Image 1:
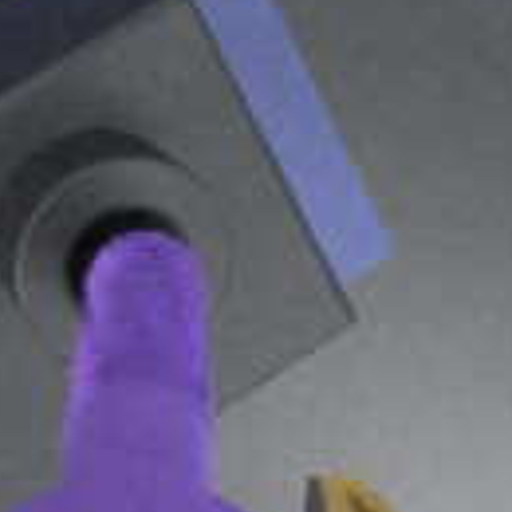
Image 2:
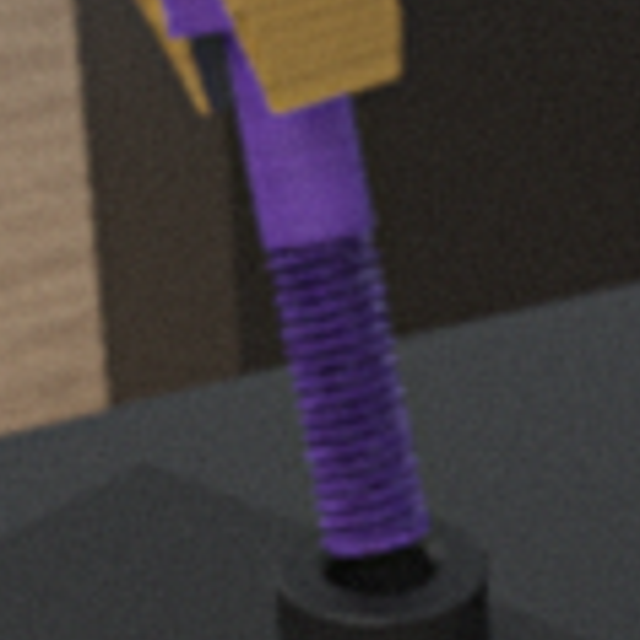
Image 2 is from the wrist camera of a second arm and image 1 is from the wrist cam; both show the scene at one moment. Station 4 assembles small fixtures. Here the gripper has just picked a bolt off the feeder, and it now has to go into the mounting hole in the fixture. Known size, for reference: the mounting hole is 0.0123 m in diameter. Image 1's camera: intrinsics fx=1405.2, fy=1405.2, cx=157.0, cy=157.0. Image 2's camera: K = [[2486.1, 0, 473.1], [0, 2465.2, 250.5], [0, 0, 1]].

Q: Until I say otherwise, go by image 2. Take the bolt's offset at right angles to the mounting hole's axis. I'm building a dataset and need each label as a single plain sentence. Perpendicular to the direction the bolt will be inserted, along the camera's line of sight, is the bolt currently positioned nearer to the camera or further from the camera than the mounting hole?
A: It is positioned nearer to the camera.

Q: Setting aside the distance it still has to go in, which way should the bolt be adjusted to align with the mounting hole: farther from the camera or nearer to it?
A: Farther

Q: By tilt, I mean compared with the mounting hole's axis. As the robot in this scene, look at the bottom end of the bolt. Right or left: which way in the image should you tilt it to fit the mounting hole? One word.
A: left

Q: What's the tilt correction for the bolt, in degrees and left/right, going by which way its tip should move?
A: 9° left

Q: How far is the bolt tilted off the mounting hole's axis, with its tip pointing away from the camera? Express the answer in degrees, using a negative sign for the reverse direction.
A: -17

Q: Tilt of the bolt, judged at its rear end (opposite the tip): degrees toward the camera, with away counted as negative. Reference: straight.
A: -17°
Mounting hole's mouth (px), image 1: (127, 267)
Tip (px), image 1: (146, 284)
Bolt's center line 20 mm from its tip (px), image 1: (142, 371)
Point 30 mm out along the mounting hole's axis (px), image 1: (232, 381)
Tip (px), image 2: (377, 537)
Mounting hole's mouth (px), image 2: (381, 562)
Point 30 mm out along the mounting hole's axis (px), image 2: (372, 316)
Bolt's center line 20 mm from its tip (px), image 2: (343, 360)
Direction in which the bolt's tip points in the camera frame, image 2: [0.18, 0.98, 0.13]
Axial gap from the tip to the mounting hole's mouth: 3.7 mm
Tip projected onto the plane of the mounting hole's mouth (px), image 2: (378, 567)
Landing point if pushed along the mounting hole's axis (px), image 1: (135, 272)

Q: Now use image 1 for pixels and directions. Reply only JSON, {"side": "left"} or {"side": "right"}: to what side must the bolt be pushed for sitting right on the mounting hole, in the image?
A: {"side": "left"}

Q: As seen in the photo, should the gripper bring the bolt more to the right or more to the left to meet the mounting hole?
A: It should bring it more to the left.
